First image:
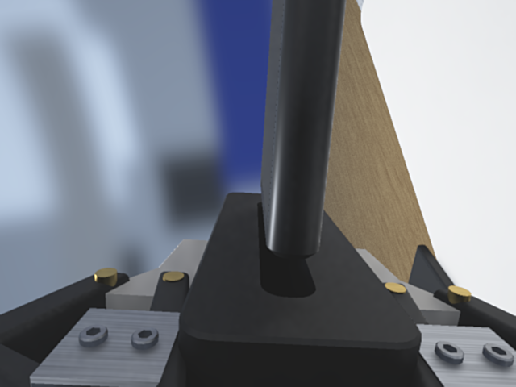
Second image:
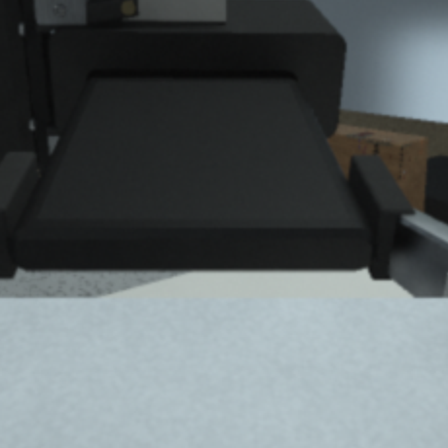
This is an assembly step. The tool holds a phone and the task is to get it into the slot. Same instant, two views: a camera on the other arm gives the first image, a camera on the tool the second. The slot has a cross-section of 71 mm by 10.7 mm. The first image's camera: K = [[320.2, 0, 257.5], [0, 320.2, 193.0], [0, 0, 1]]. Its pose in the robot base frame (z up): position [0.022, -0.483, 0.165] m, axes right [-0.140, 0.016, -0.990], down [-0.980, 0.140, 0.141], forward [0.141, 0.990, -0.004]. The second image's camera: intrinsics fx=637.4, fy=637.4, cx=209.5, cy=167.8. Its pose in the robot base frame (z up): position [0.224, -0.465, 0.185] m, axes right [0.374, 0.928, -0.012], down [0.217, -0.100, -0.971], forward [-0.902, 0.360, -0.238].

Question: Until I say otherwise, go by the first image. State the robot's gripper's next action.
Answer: It's lined up and straight, so push it straight in.
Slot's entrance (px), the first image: (276, 231)
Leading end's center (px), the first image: (279, 210)
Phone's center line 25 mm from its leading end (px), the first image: (286, 120)
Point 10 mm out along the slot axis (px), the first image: (279, 197)
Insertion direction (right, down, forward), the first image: [-0.06, 0.98, 0.21]
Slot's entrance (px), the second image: (192, 85)
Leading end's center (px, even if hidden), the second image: (193, 91)
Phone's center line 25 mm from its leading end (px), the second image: (193, 118)
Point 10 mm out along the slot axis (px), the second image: (192, 94)
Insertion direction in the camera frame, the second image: [-0.02, -0.43, 0.90]
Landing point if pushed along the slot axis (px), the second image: (193, 85)
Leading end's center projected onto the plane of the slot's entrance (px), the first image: (277, 231)
